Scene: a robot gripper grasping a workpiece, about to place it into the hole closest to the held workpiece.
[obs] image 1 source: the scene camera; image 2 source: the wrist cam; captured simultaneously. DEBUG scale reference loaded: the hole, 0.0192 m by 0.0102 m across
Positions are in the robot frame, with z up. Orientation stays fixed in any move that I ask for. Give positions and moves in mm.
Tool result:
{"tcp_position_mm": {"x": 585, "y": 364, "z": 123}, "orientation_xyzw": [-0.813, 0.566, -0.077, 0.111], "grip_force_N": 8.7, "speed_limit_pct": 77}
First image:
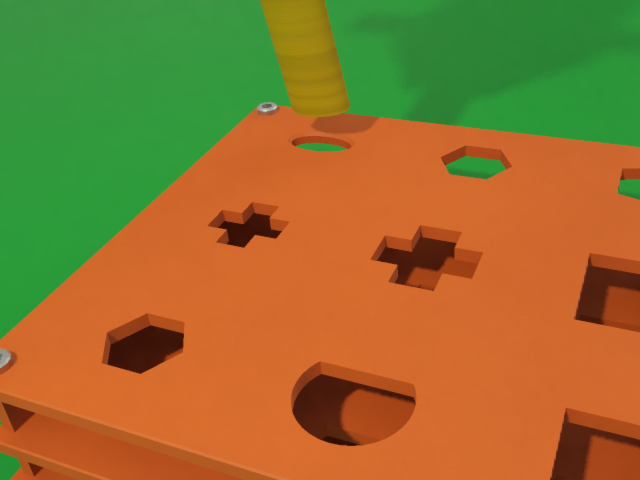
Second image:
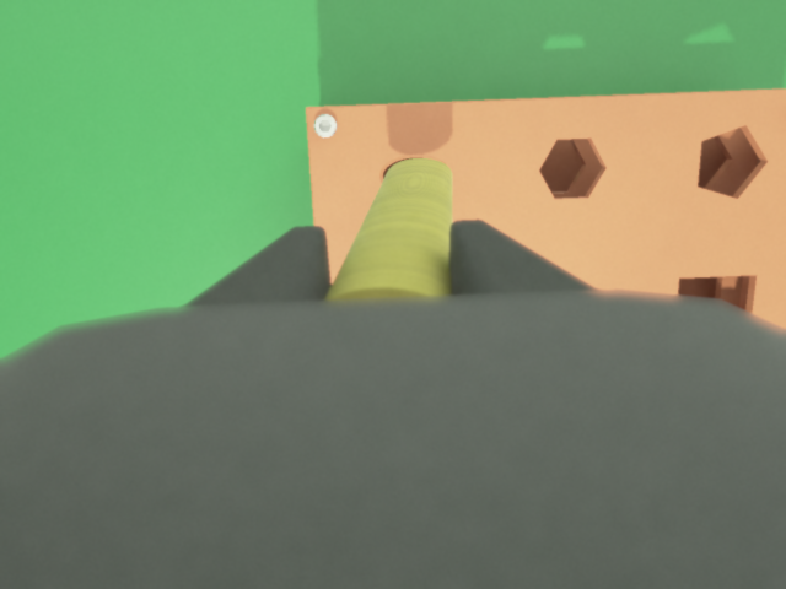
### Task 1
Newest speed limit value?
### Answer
77%
